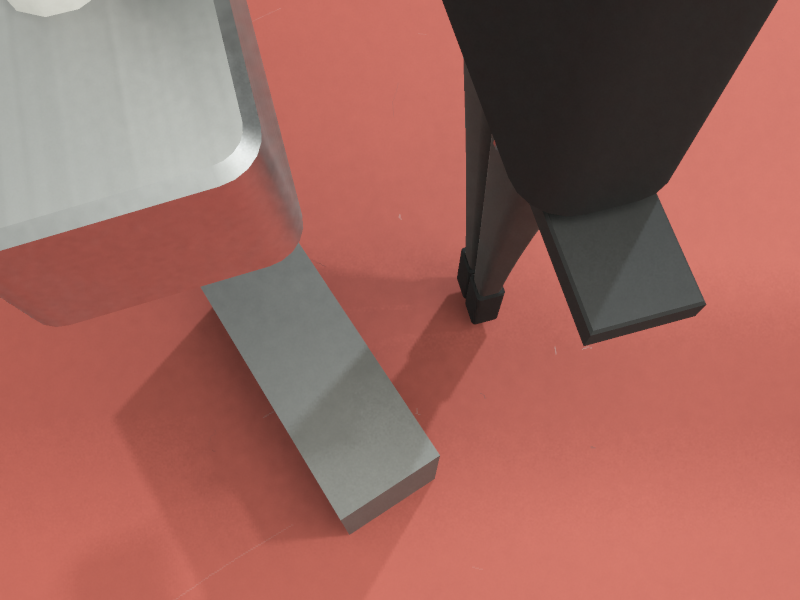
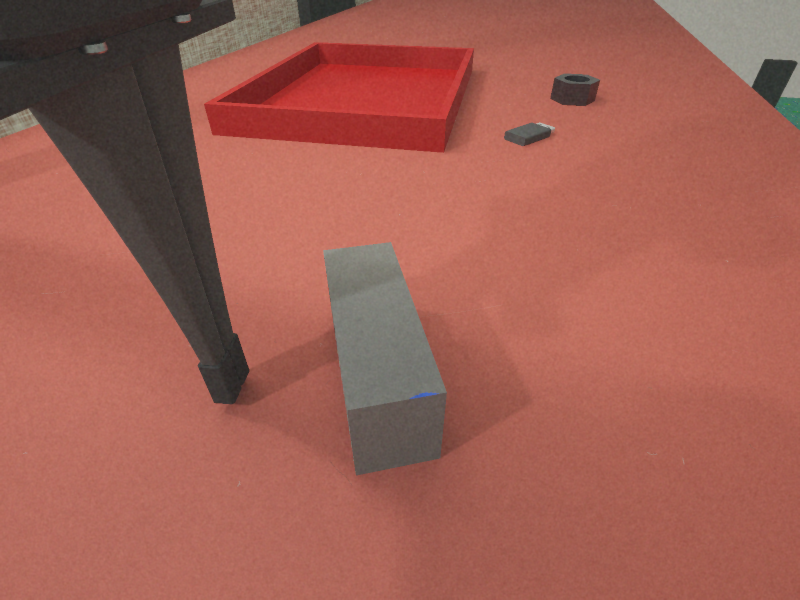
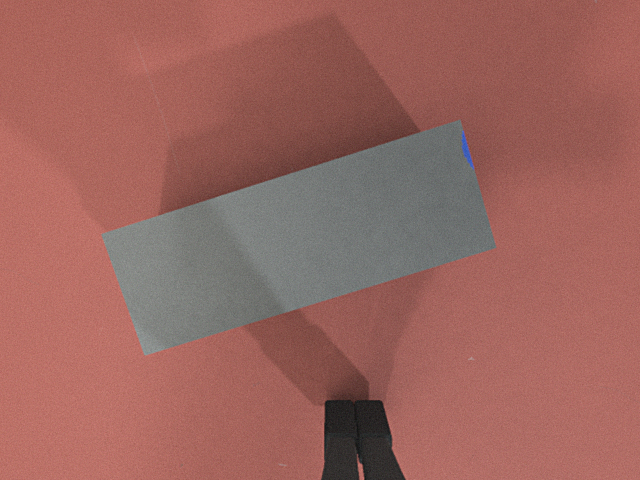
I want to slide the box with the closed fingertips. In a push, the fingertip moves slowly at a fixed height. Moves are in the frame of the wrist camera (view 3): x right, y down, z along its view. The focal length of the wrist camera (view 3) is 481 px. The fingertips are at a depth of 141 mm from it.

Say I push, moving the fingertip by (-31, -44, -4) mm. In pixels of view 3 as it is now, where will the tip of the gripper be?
(245, 261)

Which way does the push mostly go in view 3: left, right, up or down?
up

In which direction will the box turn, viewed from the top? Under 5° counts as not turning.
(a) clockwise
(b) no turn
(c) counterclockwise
a
